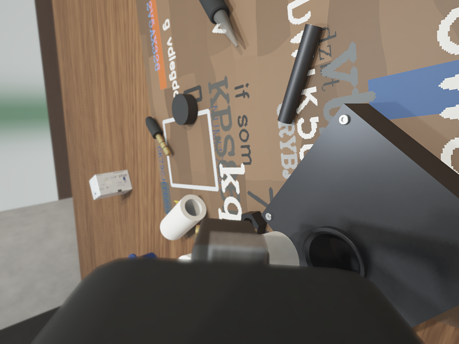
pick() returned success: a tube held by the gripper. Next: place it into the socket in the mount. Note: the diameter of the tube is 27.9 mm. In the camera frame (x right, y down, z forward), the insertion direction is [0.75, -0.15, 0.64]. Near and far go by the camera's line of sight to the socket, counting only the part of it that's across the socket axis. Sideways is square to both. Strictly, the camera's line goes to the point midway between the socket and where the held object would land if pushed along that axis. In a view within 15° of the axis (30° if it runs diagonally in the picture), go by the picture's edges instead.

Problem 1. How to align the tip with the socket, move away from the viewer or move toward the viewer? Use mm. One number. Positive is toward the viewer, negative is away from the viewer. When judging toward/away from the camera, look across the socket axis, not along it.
14
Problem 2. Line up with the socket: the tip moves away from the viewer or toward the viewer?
Toward
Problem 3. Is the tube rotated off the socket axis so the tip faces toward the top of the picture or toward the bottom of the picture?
Down
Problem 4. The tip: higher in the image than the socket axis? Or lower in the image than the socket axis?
Higher
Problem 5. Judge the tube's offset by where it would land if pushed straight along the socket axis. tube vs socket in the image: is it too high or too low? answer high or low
high
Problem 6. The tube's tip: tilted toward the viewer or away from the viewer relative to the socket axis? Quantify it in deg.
1° toward
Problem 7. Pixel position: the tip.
(279, 256)
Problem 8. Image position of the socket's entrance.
(330, 260)
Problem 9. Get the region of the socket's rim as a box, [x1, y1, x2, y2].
[307, 234, 356, 287]
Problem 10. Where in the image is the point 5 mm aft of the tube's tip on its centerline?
(273, 258)
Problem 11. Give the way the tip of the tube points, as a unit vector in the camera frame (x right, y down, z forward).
[0.80, -0.07, 0.59]
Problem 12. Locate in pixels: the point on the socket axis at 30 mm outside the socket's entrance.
(296, 282)
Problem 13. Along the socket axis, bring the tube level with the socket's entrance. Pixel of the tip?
(298, 246)
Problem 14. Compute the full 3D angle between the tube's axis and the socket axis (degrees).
6
